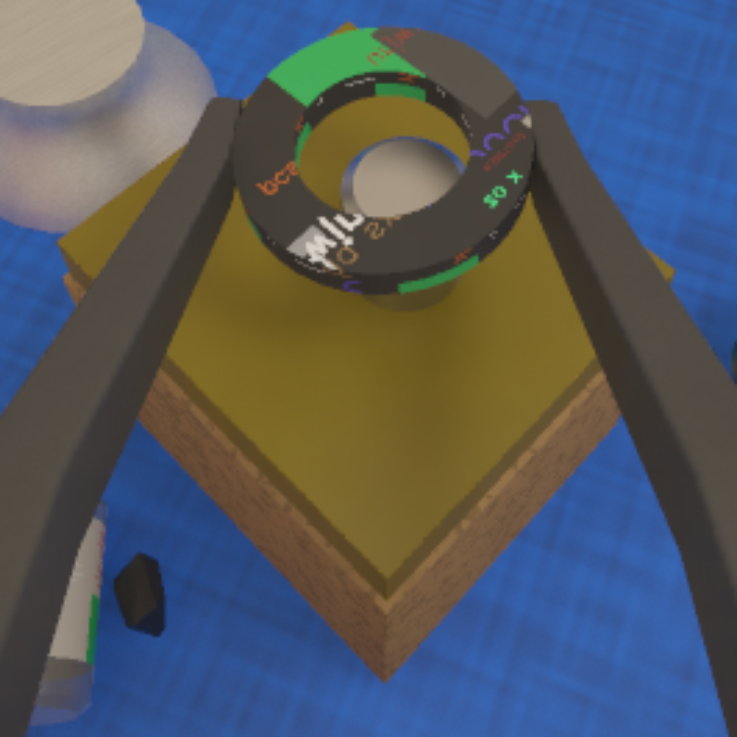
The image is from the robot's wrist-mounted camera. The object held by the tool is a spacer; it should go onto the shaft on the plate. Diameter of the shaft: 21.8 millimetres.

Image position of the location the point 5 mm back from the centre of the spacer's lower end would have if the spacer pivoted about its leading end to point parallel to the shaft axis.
[384, 146]

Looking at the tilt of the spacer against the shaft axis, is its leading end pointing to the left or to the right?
right

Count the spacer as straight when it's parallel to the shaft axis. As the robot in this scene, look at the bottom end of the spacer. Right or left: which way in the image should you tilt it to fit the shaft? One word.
left

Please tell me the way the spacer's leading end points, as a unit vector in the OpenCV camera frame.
[0.06, 0.59, 0.81]

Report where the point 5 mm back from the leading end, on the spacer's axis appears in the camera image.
[382, 146]

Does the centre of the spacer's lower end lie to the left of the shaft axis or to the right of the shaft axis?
left

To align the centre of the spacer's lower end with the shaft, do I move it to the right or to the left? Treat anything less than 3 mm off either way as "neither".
right

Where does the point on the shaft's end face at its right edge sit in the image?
[461, 185]

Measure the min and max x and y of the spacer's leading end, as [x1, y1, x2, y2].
[239, 52, 531, 295]

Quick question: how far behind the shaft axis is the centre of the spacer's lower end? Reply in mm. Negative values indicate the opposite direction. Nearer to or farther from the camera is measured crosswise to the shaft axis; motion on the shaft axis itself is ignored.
+0.3

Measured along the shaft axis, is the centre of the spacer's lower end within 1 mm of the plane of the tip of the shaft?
no

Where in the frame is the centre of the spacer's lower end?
[384, 164]

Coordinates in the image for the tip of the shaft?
[407, 184]

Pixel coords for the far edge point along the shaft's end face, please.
[408, 139]

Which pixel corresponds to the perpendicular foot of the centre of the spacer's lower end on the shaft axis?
[408, 166]

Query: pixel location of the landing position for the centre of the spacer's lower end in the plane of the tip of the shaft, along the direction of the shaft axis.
[384, 182]
